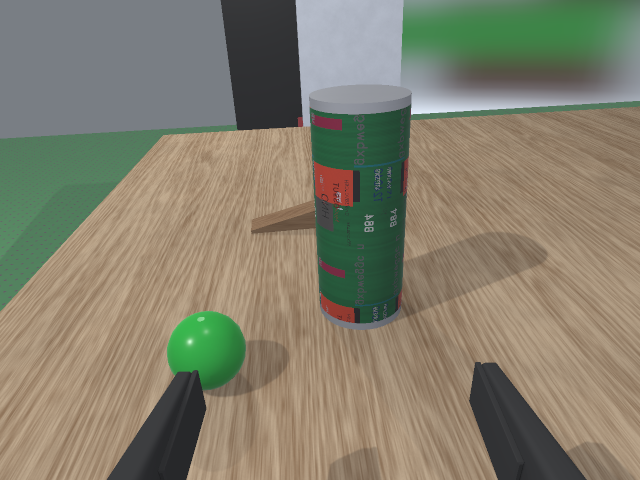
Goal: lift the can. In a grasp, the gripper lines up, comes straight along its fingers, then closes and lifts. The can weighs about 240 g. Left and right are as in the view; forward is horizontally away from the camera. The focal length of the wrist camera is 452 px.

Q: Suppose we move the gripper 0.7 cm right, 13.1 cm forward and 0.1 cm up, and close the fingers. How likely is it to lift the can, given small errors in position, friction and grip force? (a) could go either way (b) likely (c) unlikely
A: b

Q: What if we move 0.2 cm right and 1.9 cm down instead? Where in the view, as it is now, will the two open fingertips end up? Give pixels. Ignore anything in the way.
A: (216, 428) and (470, 421)

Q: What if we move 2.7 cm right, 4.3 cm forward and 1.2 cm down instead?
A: (295, 330) and (503, 323)

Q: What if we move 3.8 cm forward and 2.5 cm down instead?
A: (232, 364) and (438, 358)
